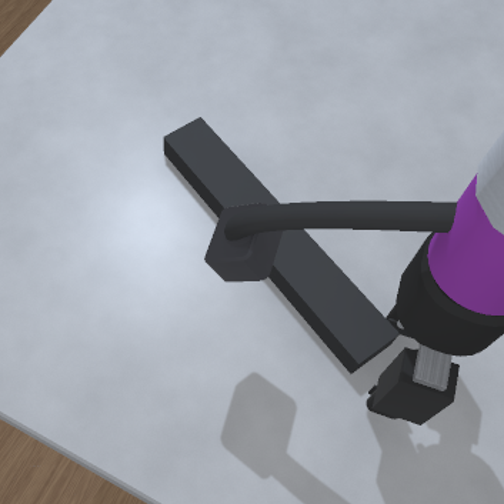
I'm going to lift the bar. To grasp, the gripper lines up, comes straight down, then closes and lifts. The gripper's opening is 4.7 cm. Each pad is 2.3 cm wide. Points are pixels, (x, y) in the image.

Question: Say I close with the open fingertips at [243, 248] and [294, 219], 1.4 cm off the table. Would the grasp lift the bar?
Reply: Yes.
